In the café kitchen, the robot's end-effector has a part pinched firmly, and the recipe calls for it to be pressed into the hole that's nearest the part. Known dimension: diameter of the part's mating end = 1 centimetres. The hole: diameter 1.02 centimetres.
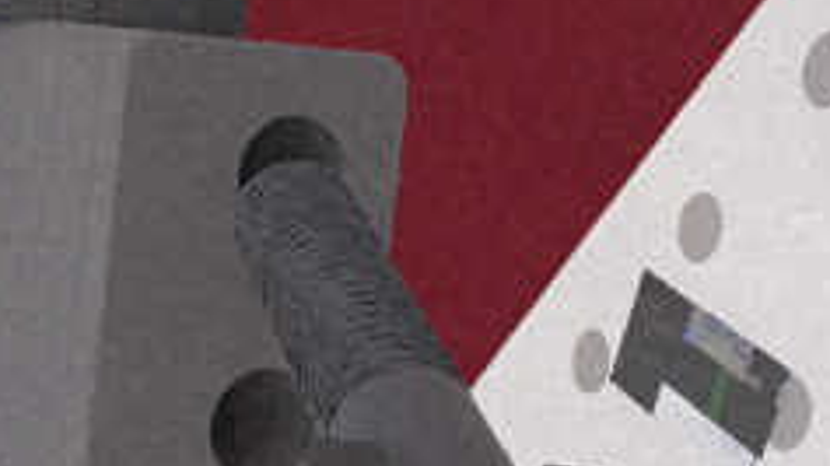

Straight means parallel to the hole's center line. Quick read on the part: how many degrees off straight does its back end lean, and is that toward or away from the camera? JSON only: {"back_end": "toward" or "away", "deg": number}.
{"back_end": "toward", "deg": 12.7}
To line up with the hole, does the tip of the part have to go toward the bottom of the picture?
No
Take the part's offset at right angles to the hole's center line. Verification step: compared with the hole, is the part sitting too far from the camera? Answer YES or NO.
NO
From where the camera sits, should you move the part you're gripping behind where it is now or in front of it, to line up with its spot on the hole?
Behind
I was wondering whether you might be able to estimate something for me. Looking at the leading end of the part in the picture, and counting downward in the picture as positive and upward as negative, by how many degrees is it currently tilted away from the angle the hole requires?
-19.2°
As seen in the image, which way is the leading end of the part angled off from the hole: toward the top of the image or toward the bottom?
top
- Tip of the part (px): (291, 214)
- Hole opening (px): (292, 175)
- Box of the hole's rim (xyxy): [238, 114, 345, 235]
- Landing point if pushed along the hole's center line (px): (258, 205)
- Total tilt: 22.8°
